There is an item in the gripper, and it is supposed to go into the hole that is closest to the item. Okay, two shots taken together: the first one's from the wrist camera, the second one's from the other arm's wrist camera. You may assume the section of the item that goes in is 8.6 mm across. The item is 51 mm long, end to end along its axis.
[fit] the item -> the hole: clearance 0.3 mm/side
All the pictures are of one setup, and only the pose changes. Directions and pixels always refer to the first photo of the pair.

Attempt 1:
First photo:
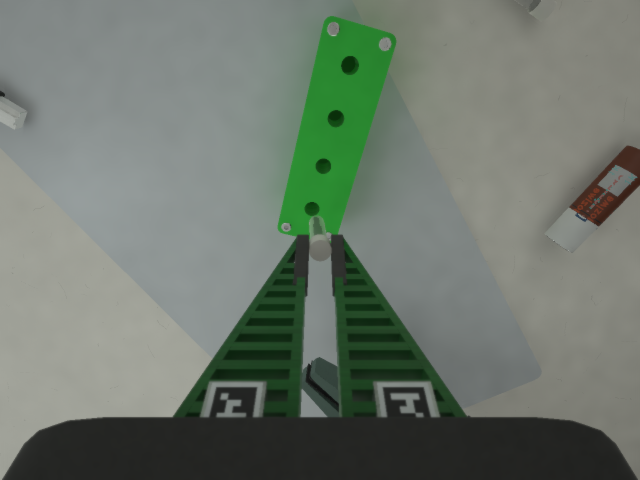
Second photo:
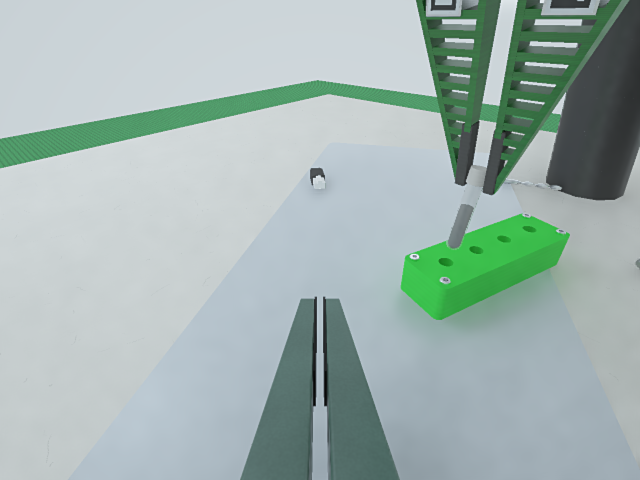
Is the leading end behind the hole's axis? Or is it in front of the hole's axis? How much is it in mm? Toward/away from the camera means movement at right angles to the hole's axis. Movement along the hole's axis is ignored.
behind, 2.2 mm
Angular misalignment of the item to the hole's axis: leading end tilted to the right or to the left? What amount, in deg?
left, 2.3°
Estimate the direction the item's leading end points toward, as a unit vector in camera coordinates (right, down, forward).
[-0.05, -0.31, 0.95]
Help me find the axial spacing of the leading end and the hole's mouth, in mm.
12.8 mm

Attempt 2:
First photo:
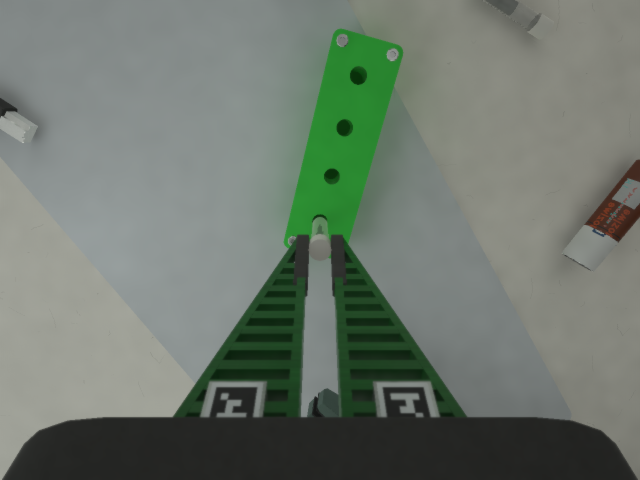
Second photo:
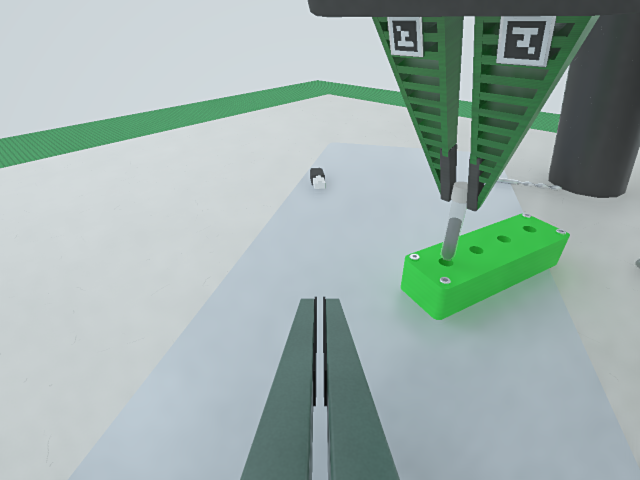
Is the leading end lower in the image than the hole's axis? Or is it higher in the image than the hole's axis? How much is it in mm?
0.0 mm
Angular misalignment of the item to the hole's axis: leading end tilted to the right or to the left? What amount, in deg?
0.0°
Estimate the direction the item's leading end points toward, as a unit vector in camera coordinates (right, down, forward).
[0.00, -0.29, 0.96]
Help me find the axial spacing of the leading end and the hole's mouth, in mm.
2.2 mm
